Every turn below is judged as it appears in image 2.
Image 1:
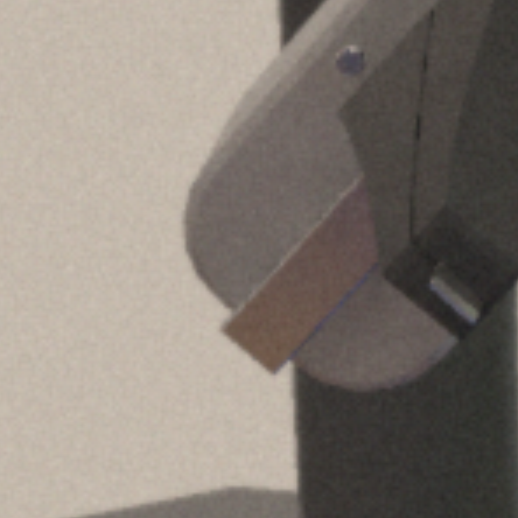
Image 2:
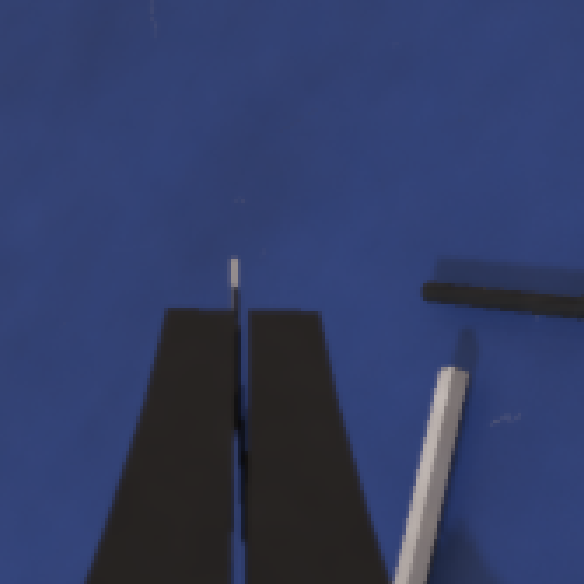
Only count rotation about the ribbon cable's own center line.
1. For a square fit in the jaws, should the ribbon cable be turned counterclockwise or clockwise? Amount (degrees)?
clockwise, 1 degree
